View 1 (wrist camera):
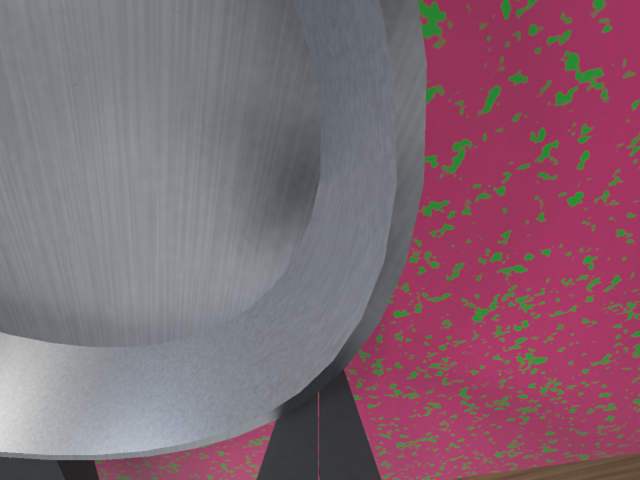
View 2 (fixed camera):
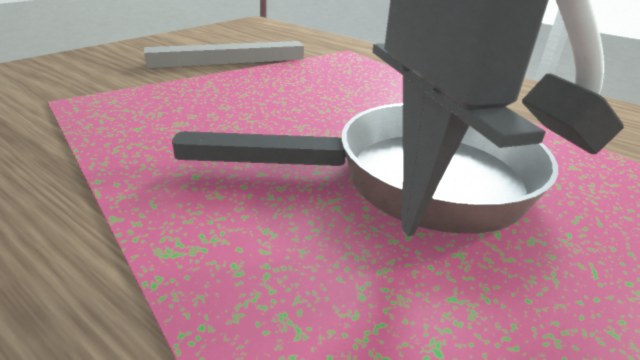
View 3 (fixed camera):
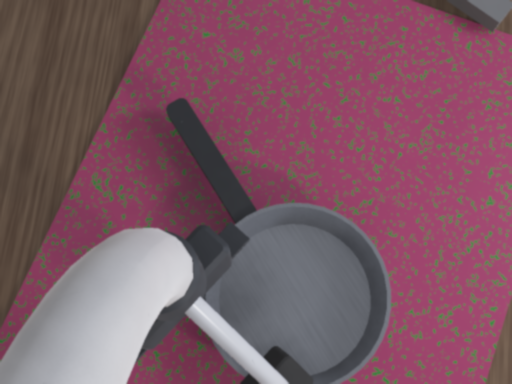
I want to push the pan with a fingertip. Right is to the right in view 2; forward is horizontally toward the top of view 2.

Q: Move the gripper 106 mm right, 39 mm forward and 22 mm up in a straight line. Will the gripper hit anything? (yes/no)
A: yes
